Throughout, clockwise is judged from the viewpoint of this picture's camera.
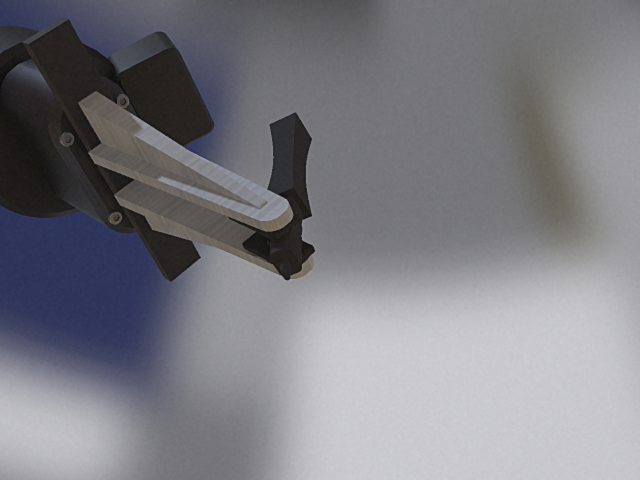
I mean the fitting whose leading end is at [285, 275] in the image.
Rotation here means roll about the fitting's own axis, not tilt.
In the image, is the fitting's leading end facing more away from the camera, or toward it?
Toward

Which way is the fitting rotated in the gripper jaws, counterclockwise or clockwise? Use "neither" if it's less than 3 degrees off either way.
Counterclockwise
